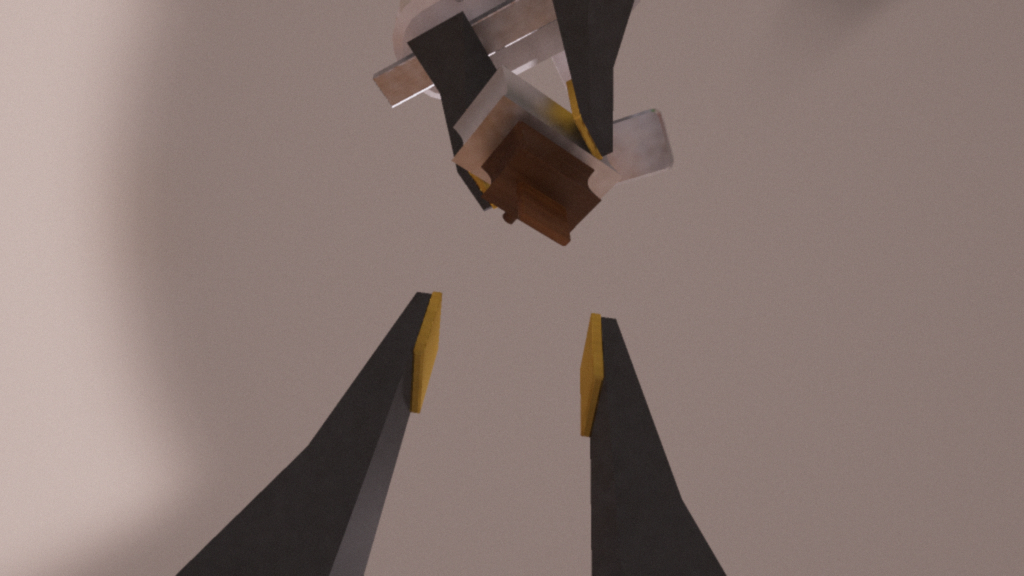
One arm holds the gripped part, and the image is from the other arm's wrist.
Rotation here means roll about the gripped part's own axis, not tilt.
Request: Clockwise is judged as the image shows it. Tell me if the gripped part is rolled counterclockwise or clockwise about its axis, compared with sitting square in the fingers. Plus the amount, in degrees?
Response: counterclockwise, 25 deg
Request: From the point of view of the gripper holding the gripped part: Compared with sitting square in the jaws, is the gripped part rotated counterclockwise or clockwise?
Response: clockwise
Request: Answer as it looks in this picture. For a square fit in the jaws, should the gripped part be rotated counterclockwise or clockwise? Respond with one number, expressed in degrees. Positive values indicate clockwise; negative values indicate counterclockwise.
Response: 25
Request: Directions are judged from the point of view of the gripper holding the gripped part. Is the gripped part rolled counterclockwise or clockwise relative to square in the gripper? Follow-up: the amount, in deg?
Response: clockwise, 25 deg
